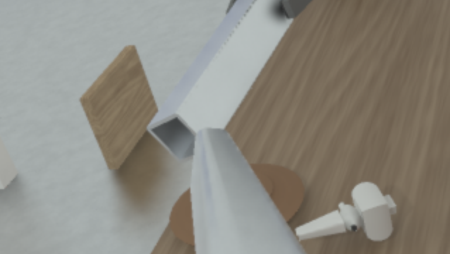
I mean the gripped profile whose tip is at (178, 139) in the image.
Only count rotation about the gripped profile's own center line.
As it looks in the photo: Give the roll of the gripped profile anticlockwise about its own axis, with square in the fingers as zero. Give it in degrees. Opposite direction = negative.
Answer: 17
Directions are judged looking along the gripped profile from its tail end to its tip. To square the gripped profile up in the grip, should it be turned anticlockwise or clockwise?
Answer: Anticlockwise
